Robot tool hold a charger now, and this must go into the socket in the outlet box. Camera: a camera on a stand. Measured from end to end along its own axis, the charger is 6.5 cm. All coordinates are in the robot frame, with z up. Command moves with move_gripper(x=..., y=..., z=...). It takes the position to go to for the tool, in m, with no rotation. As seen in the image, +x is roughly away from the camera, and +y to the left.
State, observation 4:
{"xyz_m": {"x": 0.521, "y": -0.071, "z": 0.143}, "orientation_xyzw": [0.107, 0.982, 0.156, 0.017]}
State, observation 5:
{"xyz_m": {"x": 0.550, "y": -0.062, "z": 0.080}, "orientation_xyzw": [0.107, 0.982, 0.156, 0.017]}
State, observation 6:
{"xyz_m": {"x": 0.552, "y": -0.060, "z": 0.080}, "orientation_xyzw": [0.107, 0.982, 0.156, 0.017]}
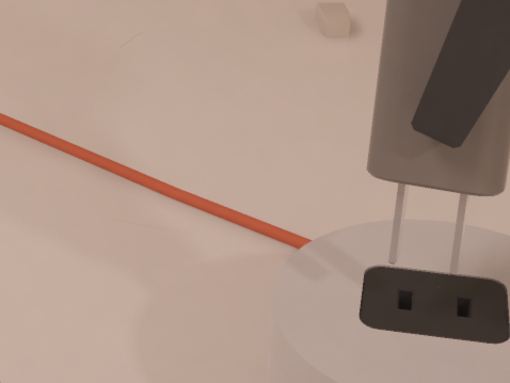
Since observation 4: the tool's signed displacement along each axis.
{"x": 0.031, "y": 0.011, "z": -0.063}
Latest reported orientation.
[0.107, 0.982, 0.156, 0.017]
